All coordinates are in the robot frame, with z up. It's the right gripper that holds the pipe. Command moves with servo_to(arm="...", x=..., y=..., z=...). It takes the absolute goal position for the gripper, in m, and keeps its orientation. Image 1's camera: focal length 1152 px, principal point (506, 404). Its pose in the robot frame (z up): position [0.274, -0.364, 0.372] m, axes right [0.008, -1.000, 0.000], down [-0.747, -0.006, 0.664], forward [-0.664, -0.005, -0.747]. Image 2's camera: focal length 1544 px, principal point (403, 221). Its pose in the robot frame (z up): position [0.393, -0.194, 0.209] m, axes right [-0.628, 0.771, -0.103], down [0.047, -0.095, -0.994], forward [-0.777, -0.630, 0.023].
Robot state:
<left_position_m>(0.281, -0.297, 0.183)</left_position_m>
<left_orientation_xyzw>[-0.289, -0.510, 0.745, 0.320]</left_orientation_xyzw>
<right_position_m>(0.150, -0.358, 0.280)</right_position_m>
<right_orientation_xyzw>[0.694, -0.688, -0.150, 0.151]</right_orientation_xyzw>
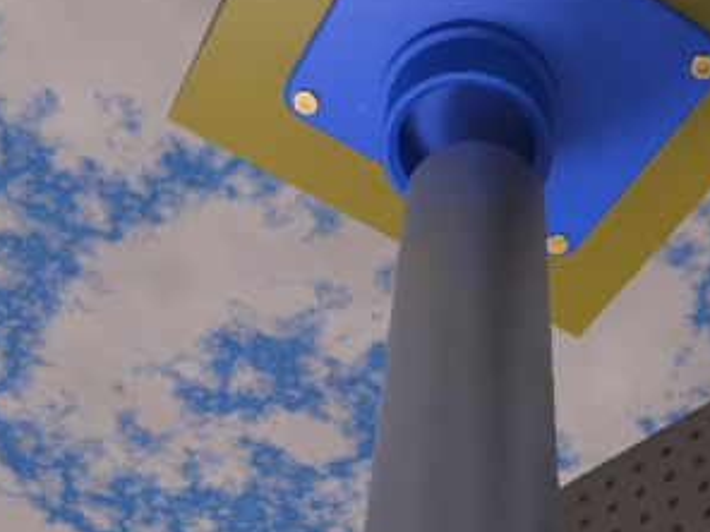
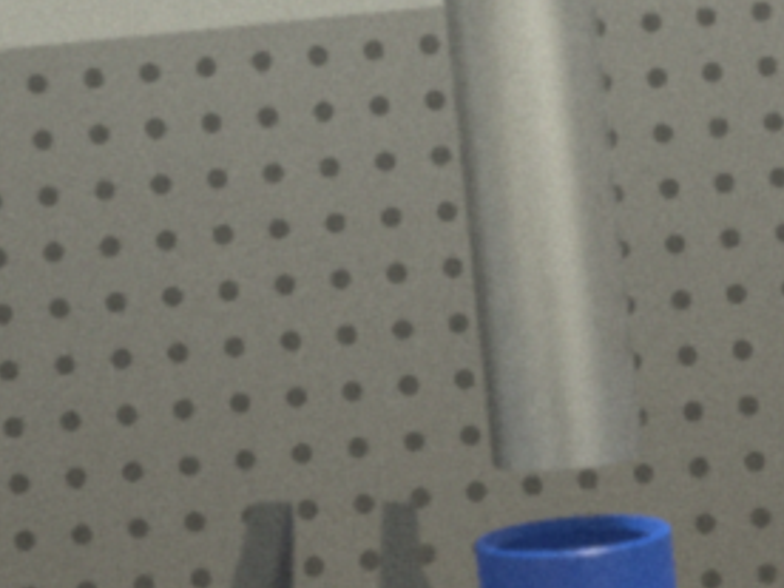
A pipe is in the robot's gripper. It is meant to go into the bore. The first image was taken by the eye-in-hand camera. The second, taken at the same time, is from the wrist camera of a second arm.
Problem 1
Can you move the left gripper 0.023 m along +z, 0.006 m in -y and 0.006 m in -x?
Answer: servo_to(arm="left", x=0.275, y=-0.303, z=0.206)
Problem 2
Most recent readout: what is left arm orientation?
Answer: [-0.289, -0.510, 0.745, 0.320]
